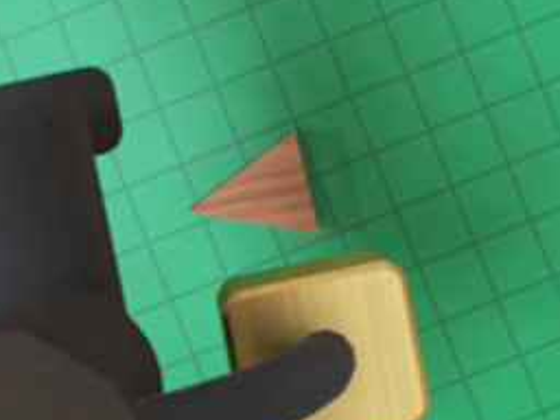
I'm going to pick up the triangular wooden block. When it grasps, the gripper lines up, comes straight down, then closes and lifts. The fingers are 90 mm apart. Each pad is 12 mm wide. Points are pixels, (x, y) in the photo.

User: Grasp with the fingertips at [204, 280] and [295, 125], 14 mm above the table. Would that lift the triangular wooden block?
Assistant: Yes
